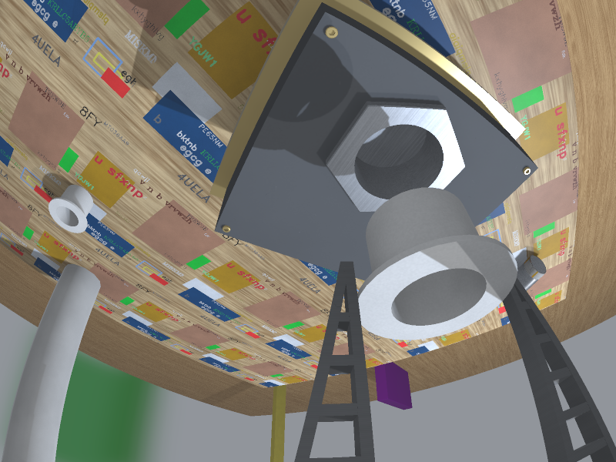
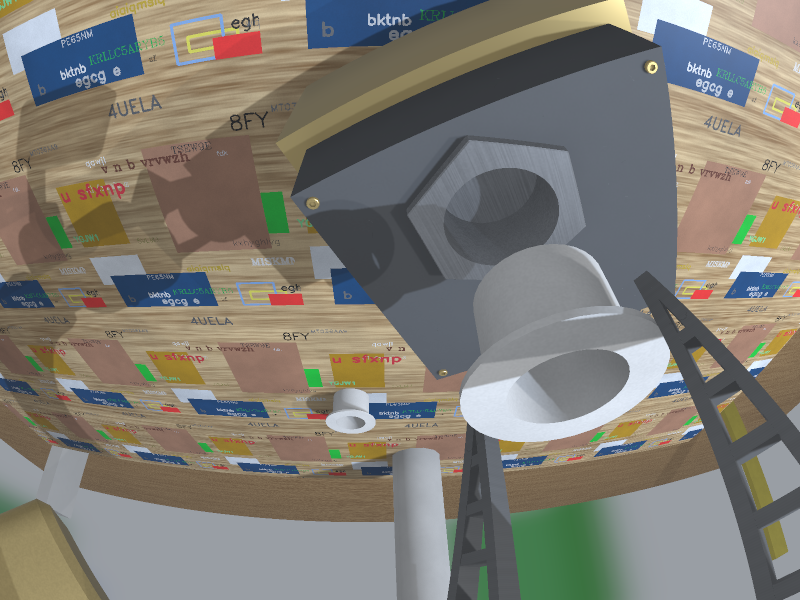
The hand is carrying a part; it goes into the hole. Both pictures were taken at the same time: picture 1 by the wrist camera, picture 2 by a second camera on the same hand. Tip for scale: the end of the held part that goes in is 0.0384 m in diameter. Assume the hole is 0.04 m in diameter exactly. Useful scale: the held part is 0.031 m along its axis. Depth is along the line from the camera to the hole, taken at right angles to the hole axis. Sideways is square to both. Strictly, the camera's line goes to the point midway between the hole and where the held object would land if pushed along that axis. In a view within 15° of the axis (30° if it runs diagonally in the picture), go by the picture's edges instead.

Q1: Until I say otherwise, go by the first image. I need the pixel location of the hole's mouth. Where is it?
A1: (400, 165)

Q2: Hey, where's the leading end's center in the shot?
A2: (417, 230)

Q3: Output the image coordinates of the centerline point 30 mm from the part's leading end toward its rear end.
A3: (439, 298)

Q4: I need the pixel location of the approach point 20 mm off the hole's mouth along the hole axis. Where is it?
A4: (410, 195)

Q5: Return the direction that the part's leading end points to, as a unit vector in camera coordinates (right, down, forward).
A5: [-0.01, -0.69, 0.72]

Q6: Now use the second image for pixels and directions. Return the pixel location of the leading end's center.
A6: (540, 299)

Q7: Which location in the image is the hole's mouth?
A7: (502, 220)

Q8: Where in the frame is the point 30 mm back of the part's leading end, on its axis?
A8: (568, 388)

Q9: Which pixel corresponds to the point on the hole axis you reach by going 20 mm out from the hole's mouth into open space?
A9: (517, 259)

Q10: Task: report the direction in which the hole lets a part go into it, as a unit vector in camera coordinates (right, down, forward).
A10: [-0.04, -0.72, 0.69]

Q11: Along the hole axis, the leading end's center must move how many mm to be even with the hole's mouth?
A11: 34 mm

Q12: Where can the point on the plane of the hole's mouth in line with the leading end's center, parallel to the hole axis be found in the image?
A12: (512, 226)

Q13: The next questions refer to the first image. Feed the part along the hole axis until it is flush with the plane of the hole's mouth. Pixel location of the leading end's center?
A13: (398, 173)

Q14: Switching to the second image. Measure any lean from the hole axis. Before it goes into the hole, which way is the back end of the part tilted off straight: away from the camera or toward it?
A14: The back end is tilted 3° toward the camera.

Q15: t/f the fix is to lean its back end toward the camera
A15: false

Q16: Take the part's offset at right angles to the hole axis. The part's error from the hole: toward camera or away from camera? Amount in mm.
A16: Away from camera, 4 mm.

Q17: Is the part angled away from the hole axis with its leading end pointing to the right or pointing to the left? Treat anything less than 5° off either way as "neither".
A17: neither

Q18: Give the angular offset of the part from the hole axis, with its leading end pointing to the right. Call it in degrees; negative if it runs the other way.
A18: +1
